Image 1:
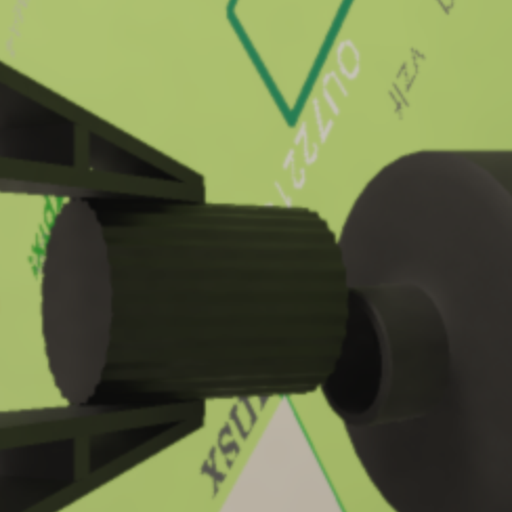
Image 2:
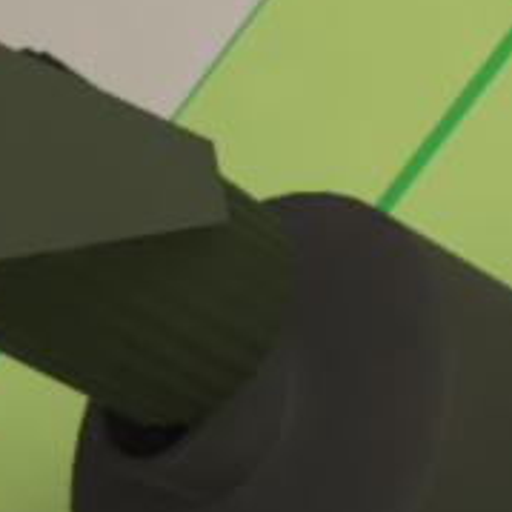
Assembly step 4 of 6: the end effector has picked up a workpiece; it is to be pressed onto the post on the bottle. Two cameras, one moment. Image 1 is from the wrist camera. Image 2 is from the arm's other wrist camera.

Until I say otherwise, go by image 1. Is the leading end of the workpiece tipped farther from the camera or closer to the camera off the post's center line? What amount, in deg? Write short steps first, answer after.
If it were straight, the workpiece would be seen about 59° from end-on
It's seen about 61° from end-on
Its back end leans 61 - 59 = 2° farther from the camera, so its leading end points closer to the camera
=> closer, 2 degrees
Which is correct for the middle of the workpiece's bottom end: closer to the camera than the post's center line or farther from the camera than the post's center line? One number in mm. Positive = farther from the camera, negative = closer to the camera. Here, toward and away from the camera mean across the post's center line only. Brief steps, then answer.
Image 1: leading end at (300, 300), post at (349, 357)
Image 2: leading end at (193, 307), post at (156, 386)
Let g be the gap along the axis, d the offset away from image 1's camera, and s the offset downward in image 1
s ≈ -8.6 mm
In image 1 it looks 5.7 mm out along the axis: 0.84 g + 0.54 d + 0.02 s = 5.7
In image 2 it looks -9.0 mm across the axis (down is positive): -0.85 d + 0.53 s = -9.0
Solving: g = 3.6 mm, d = 5.2 mm
=> 5.2
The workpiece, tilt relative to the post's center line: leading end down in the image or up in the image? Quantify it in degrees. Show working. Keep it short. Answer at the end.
Leading end at (300, 300)
30 mm back along its center line: (88, 301)
If it were straight, that would be at (93, 319)
The difference has a component of 18.8 px up in the image
At about 7.98 px/mm, that's 18.8 / 7.98 = 2.4 mm
Its back end leans asin(2.4 / 30) = 5° that way, so its leading end points down in the image
=> down, 5 degrees
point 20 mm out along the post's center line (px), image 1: (218, 374)
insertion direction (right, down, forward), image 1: [0.77, -0.08, 0.64]
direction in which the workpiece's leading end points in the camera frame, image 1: [0.80, 0.00, 0.60]
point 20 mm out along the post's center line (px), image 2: (11, 327)
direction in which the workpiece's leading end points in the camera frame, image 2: [0.50, 0.43, 0.76]
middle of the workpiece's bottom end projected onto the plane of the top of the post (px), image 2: (217, 318)
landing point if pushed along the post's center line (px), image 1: (322, 298)
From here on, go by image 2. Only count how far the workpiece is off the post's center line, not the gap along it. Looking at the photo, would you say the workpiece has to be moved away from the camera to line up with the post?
Yes
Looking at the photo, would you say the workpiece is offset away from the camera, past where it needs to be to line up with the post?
No
